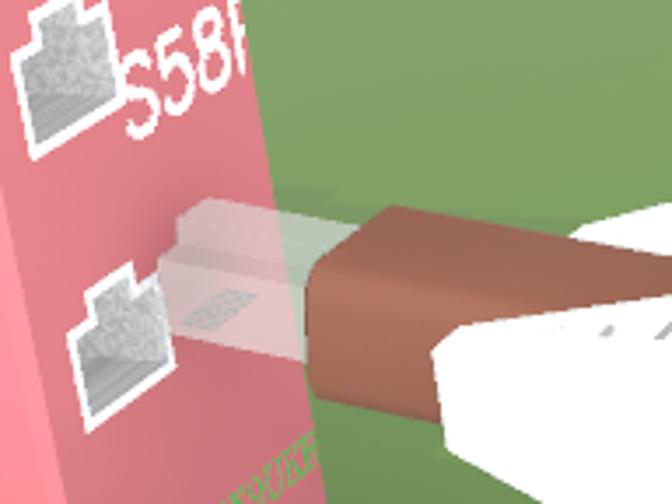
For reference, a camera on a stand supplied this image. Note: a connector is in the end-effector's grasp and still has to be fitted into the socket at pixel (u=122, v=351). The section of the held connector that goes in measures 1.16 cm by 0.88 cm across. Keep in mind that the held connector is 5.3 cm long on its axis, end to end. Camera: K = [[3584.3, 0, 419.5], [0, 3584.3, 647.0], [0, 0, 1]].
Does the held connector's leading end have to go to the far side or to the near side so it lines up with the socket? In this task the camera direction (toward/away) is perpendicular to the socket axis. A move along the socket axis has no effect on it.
Near side
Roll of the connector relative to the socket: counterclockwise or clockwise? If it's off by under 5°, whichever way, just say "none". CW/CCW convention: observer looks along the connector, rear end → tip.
none
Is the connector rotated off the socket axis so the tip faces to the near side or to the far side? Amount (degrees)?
Near side, 4°
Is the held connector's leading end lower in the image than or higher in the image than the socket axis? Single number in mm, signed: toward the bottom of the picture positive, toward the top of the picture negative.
-7.1
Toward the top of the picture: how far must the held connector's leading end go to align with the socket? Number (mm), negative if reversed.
-7.1
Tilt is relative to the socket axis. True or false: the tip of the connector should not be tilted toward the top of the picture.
True
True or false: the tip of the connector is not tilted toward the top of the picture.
False
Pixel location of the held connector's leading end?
(193, 268)
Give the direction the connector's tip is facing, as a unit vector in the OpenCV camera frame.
[-0.89, -0.21, 0.41]
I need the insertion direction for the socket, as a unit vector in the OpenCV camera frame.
[-0.87, -0.10, 0.49]
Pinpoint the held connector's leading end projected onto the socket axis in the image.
(129, 351)
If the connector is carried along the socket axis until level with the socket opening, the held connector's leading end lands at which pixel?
(187, 268)
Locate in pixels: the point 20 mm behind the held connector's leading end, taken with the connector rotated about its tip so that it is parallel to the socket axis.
(401, 279)
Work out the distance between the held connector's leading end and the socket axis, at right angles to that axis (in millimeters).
11.3 mm
